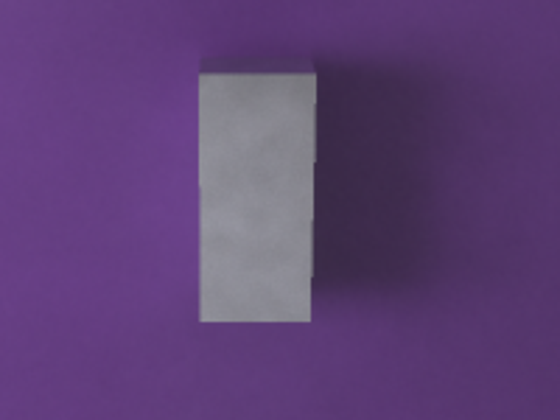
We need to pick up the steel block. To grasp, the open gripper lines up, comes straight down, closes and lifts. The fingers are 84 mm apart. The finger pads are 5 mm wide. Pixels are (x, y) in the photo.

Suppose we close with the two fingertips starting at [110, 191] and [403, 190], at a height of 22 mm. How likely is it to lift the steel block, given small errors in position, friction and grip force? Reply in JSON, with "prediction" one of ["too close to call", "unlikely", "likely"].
{"prediction": "too close to call"}
